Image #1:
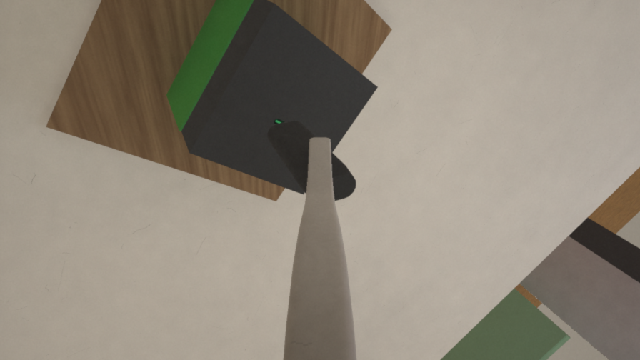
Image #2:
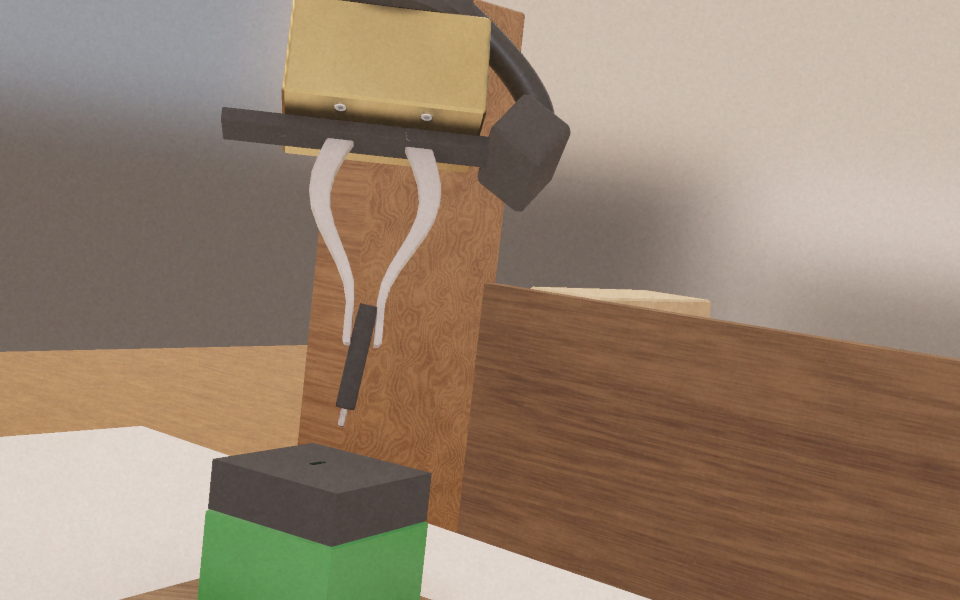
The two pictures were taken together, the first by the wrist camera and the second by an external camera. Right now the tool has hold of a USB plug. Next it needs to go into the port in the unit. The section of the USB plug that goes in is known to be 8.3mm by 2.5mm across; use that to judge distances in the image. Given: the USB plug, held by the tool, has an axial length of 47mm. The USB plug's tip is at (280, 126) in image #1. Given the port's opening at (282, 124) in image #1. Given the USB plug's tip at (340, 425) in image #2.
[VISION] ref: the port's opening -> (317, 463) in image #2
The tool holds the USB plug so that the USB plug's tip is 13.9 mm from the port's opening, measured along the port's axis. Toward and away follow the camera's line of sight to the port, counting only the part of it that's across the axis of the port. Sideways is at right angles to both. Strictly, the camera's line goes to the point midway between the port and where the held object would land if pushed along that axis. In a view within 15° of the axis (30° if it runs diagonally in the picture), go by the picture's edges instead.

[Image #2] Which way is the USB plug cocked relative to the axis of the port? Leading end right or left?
left
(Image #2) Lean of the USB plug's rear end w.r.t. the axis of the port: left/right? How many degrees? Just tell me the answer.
7.3 degrees right
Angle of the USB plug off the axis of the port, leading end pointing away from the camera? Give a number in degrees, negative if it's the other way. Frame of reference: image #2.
-5.3
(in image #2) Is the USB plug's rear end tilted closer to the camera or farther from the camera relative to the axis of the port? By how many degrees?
5.3 degrees farther
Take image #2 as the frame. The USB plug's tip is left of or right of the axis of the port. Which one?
right
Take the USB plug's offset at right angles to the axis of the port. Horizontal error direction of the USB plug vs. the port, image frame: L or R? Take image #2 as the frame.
R
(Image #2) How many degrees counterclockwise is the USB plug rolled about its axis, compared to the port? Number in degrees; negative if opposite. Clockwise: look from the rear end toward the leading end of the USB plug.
38.7
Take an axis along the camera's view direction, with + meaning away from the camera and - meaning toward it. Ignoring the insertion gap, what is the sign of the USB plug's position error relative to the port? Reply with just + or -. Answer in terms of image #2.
+
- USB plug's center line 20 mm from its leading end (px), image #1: (298, 147)
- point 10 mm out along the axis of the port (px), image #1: (292, 135)
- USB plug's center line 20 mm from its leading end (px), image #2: (352, 374)
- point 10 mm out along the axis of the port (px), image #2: (320, 437)
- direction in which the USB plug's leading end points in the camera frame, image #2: [-0.22, 0.97, -0.03]
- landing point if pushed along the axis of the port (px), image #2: (337, 461)
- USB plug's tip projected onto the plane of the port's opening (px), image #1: (266, 111)
